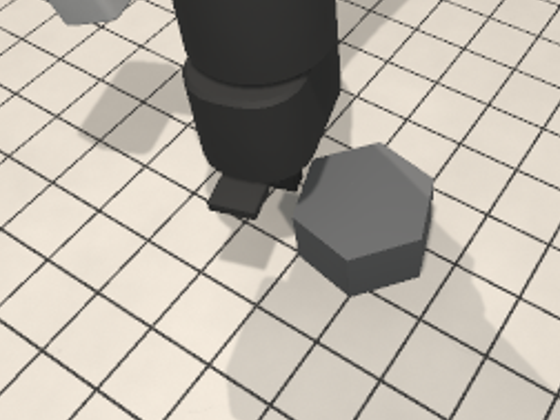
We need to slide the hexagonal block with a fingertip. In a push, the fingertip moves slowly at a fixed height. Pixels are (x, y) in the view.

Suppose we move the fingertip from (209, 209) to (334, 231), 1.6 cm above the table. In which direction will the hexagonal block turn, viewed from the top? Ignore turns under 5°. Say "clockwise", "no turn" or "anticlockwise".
anticlockwise
